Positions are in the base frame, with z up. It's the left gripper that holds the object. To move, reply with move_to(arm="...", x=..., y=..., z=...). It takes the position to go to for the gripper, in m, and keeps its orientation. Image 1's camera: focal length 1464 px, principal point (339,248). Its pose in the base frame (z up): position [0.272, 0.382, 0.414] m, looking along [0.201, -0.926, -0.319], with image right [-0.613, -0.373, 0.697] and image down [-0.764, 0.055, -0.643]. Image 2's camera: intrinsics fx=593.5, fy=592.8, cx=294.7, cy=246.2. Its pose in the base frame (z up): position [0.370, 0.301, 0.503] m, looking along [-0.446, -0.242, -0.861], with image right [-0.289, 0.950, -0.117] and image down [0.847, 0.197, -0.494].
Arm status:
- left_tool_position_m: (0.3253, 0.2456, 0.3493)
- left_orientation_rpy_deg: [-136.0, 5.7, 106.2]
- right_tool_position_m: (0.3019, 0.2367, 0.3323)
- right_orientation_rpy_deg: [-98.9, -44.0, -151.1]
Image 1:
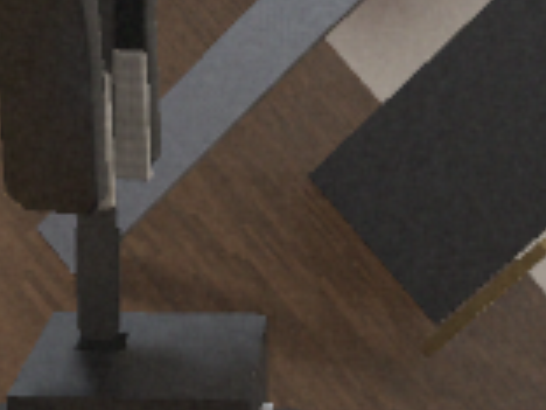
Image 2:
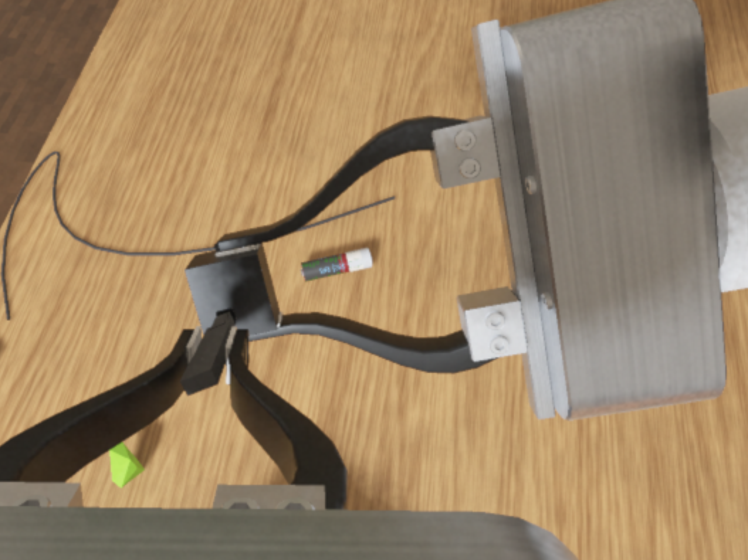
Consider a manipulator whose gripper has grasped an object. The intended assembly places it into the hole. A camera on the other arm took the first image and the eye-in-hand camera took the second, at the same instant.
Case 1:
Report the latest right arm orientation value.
[-98.9, -44.0, -151.1]
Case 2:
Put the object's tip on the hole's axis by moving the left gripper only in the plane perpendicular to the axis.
move_to(arm="left", x=0.3252, y=0.2455, z=0.3494)
